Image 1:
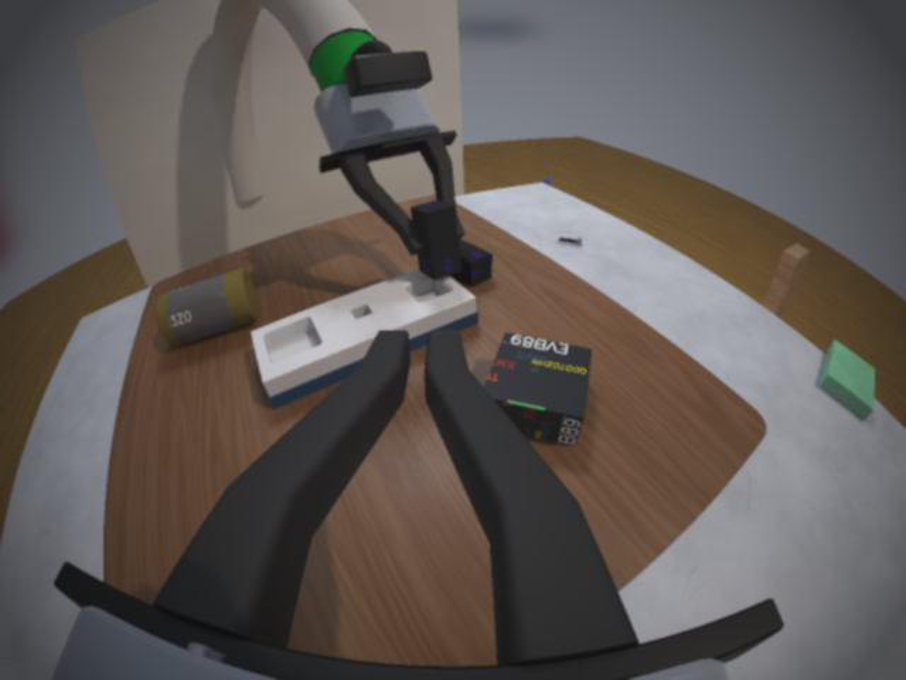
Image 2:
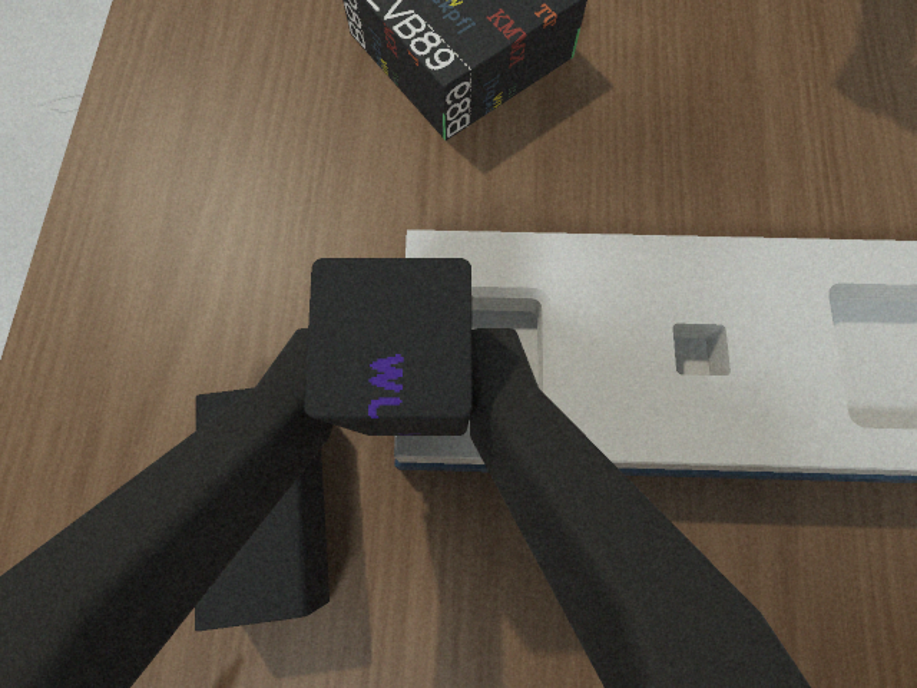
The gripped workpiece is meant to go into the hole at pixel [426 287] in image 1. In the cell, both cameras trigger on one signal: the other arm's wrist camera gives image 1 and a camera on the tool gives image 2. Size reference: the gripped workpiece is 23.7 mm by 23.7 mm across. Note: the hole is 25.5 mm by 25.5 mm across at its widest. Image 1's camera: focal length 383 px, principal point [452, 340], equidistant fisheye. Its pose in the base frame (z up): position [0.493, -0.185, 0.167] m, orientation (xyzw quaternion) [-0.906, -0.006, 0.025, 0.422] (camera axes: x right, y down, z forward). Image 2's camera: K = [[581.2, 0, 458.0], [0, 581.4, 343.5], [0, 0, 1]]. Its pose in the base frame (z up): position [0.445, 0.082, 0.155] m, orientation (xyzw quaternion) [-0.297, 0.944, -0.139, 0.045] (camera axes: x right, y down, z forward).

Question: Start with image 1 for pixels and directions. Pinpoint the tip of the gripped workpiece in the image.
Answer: [440, 270]
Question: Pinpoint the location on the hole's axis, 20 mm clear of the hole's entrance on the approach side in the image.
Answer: [424, 262]
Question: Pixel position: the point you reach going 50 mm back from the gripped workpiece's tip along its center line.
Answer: [432, 206]
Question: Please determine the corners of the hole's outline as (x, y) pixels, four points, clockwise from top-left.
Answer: [403, 285], [433, 274], [451, 289], [419, 301]
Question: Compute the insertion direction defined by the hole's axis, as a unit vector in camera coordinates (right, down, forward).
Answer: [0.04, 0.77, 0.64]
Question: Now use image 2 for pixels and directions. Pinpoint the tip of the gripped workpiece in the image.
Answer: [415, 383]
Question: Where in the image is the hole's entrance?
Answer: [490, 344]
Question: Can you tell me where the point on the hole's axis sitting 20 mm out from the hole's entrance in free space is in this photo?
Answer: [495, 316]
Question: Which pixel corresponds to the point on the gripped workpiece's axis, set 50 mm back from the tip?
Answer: [389, 335]
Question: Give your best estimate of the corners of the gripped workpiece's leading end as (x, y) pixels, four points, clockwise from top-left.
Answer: [365, 332], [466, 332], [467, 435], [361, 435]
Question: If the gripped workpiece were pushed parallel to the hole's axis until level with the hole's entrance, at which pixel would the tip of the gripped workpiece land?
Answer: [416, 386]
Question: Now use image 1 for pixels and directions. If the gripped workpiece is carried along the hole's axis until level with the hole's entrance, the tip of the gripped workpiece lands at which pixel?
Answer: [440, 274]
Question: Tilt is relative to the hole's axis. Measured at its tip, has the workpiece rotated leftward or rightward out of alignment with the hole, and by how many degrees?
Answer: Rightward, 2.6°
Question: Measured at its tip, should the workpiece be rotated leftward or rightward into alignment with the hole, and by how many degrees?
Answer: Leftward, 2.6°
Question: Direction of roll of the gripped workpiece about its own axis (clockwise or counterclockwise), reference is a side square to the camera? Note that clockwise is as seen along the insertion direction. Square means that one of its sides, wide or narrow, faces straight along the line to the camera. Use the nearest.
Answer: Counterclockwise
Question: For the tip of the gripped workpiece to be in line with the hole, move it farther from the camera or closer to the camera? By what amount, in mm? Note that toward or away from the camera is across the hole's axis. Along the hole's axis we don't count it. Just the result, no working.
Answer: Closer, 17.3 mm
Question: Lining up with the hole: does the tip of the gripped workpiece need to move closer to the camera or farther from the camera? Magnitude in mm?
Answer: Closer, 17.3 mm
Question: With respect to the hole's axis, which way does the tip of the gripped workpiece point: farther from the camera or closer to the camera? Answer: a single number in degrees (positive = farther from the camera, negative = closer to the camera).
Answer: -4.4
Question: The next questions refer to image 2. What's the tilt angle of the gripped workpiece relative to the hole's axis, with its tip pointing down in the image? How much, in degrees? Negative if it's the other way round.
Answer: -5.1
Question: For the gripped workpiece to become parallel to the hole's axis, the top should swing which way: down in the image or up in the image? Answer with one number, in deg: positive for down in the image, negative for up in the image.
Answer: -5.1
